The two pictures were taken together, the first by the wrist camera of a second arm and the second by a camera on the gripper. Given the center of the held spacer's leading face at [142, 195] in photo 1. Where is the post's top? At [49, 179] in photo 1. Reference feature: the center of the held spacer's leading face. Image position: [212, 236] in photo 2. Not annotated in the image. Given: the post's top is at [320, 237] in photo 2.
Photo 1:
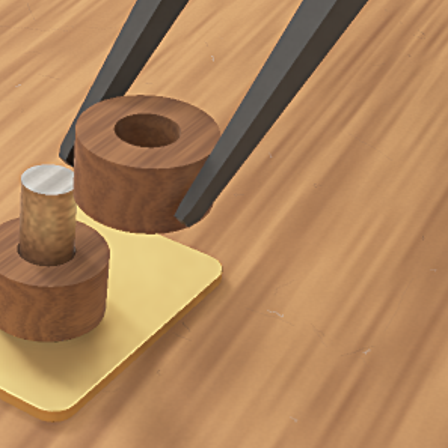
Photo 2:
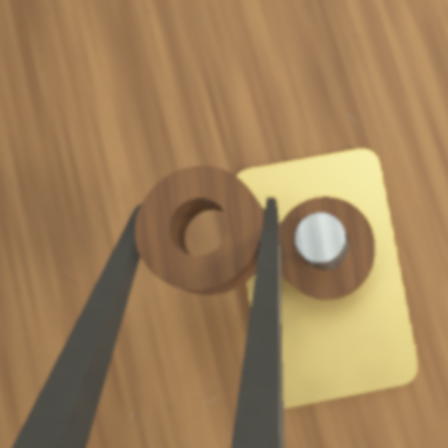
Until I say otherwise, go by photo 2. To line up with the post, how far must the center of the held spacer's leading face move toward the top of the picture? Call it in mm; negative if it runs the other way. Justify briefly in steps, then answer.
Bottom at [212, 236], post at [320, 237]
Gap along the axis ≈ 7.2 mm
Pushed straight on, it lands at [218, 240]
Its miss has a component of 3.7 px toward the bottom of the picture
Scale that way ≈ 4.45 px/mm
Offset = 3.7 / 4.45 = 0.8 mm
So: 0.8
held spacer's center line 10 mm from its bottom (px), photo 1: [146, 147]
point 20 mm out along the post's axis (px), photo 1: [54, 87]
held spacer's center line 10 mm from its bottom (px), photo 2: [202, 229]
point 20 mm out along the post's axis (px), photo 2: [313, 224]
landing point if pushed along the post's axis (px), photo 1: [139, 228]
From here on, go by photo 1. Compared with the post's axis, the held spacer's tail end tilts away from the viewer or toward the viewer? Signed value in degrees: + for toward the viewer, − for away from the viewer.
1
